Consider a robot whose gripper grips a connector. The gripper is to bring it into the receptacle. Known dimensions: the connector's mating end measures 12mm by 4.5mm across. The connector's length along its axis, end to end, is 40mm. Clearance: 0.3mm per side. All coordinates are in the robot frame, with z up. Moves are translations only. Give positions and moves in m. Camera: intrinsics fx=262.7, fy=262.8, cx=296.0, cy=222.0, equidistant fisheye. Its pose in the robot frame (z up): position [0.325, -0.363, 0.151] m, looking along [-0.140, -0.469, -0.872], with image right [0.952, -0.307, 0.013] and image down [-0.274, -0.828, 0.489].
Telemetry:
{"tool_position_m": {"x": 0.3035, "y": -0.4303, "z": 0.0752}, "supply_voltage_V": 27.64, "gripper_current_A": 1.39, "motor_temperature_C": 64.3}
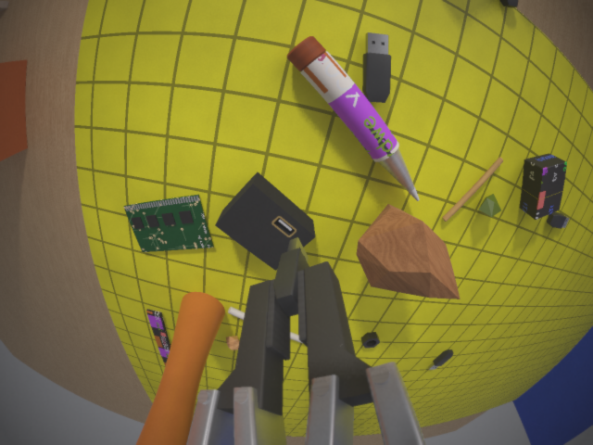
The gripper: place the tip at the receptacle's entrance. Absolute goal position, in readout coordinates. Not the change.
{"x": 0.2948, "y": -0.4317, "z": 0.0475}

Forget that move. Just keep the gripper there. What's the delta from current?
{"x": 0.0000, "y": 0.0000, "z": 0.0000}

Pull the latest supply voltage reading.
27.64 V
